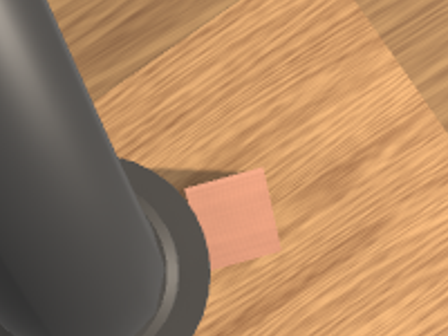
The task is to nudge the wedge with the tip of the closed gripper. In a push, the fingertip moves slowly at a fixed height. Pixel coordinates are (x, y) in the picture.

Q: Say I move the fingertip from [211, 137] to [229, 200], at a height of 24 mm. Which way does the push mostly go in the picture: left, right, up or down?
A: down

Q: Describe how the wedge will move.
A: It slides along with almost no turn.
